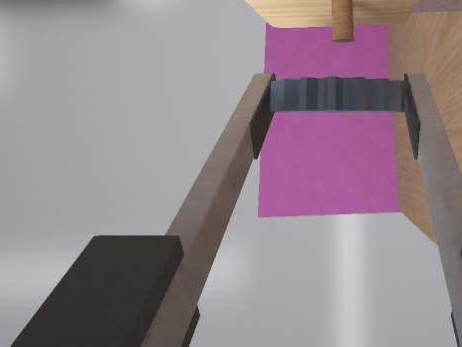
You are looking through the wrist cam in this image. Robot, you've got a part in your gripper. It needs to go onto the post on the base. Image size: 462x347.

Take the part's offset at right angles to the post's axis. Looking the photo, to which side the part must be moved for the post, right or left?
Right

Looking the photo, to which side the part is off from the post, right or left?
Left

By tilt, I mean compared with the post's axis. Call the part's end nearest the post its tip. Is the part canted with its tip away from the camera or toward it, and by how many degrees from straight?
Tip away from the camera, 2°

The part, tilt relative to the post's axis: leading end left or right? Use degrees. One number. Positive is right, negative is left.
2

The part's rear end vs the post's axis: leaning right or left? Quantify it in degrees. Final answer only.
Left, 2°

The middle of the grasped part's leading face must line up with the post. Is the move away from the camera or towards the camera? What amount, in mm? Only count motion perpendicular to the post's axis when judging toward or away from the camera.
Hard to tell from this view: probably between 8.0 mm towards and 3.0 mm away. A closer look or another angle would help.
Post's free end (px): [343, 40]
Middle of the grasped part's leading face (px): [339, 83]
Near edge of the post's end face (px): [343, 38]
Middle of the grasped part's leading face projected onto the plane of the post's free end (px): [338, 41]
